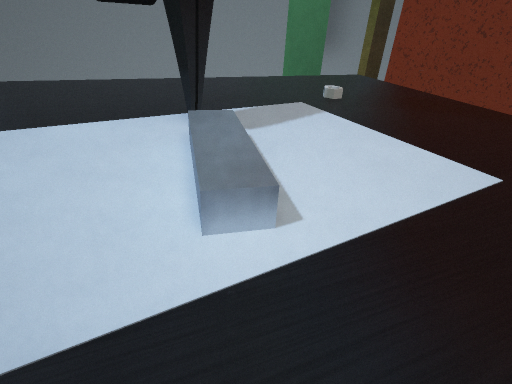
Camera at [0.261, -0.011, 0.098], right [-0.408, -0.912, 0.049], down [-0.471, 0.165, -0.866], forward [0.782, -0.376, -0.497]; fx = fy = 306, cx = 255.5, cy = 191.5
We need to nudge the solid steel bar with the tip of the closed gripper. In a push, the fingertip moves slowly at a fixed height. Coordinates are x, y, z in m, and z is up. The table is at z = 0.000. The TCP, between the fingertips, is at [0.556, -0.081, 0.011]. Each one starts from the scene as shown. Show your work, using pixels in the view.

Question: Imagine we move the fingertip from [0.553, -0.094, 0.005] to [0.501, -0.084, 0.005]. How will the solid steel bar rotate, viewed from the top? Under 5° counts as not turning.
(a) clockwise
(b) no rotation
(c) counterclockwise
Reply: Center of mass: [221, 156]
Path: [208, 121] to [214, 139]
Looking along the push, its line passes 0.001 m left of the center of mass.
That leaves almost no lever to turn it.
Answer: b

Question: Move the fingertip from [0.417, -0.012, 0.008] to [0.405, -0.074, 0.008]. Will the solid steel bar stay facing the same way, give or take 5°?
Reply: Center of mass: [221, 156]
Path: [131, 199] to [246, 191]
Looking along the push, its line passes 0.042 m right of the center of mass.
Pushing on the right turns it counterclockwise.
Answer: No

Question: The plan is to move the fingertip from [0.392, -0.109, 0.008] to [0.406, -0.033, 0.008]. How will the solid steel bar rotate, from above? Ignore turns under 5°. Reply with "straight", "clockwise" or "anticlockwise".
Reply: Center of mass: [221, 156]
Path: [308, 193] to [174, 203]
Looking along the push, its line passes 0.048 m left of the center of mass.
Pushing on the left turns it clockwise.
Answer: clockwise
